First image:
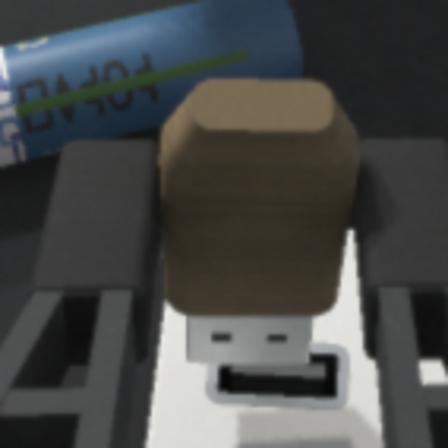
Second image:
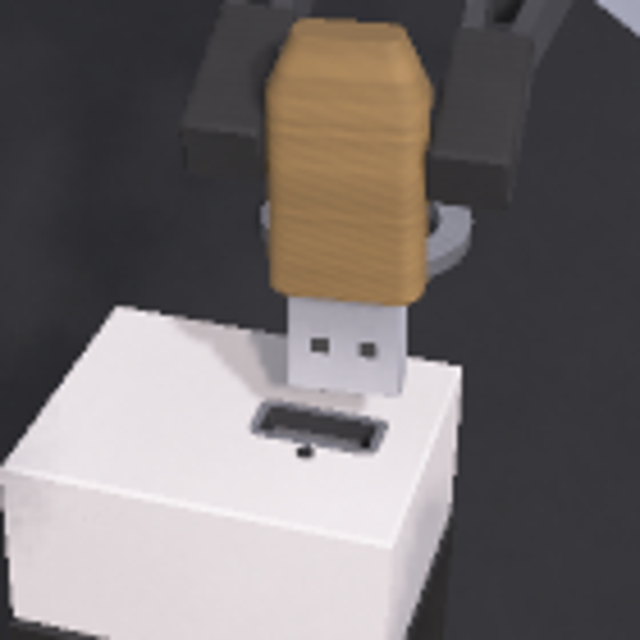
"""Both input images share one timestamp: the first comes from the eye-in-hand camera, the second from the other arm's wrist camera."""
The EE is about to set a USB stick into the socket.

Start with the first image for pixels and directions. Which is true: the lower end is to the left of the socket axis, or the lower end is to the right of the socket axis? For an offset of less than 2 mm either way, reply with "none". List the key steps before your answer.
Lower end at (248, 343), socket at (278, 373)
Gap along the axis ≈ 6.5 mm
Pushed straight in, it lands at (248, 372)
Its miss has a component of 29.6 px left
Scale that way ≈ 9.69 px/mm
Offset = 29.6 / 9.69 = 3.1 mm
So: left
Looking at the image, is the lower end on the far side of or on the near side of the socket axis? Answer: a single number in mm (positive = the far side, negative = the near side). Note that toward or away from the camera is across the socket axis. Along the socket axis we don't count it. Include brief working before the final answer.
The first image: lower end at (248, 343), socket at (278, 373)
The second image: lower end at (347, 382), socket at (318, 427)
Let g be the gap along the axis, d the offset away from the first image's camera, and s the offset to the right in the first image
s ≈ -3.1 mm
In the first image it looks 2.8 mm out along the axis: 0.42 g + 0.91 d + 0.02 s = 2.8
In the second image it looks 4.9 mm out along the axis: 0.82 g - 0.57 d + 0.11 s = 4.9
Solving: g = 6.5 mm, d = 0.1 mm
So: 0.1
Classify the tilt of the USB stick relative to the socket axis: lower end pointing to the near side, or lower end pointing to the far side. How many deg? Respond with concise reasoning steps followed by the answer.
If it were straight, the USB stick would be seen about 26° from end-on
It's seen about 26° from end-on
Its tail end leans 26 - 26 = 0°
So: 0 degrees
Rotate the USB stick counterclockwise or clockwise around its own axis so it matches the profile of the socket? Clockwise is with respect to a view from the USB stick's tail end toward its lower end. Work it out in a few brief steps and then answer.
Across its lower end, its midline runs from (187, 343) to (308, 343)
Matched to the socket, that would run from (188, 339) to (308, 347)
So it's rolled about 4° counterclockwise
So: clockwise
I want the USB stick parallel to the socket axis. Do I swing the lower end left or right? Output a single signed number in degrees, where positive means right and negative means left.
2
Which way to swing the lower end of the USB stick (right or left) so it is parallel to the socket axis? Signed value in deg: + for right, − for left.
2
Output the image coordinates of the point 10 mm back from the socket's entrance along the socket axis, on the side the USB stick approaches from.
(279, 327)
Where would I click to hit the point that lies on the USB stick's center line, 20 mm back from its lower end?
(254, 239)
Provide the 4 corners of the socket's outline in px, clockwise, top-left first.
(220, 347), (338, 354), (337, 399), (215, 393)
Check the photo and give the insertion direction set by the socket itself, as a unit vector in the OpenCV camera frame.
[-0.03, 0.69, 0.72]
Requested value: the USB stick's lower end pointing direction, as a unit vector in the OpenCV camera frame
[-0.07, 0.69, 0.72]
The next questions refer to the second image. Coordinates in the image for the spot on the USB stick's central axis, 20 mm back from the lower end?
(348, 216)
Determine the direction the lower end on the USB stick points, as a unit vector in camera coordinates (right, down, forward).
[0.01, 0.87, 0.50]
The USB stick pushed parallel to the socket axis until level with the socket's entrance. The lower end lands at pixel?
(345, 431)
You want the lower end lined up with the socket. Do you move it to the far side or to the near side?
far side
